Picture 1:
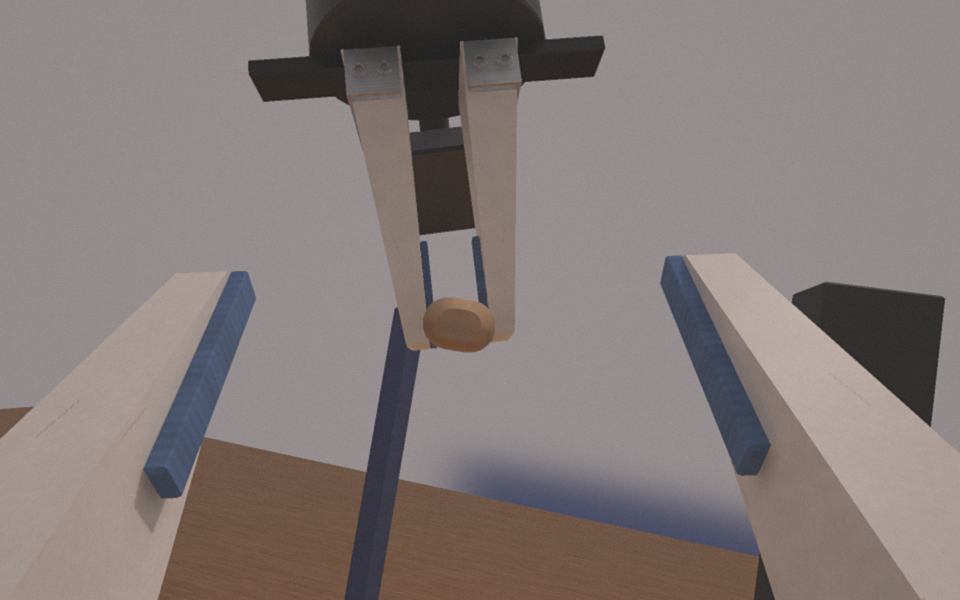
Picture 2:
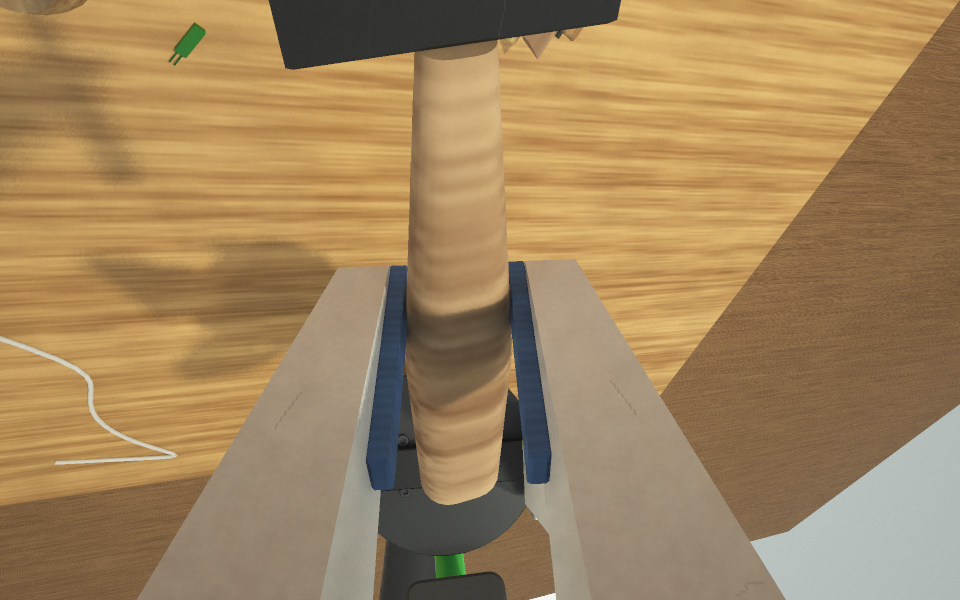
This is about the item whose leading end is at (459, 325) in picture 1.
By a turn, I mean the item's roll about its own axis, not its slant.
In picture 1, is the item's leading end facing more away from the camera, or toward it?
Toward
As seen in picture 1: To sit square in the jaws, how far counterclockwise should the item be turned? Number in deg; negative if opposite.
15
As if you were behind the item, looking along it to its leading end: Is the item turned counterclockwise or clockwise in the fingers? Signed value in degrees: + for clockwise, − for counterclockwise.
-15
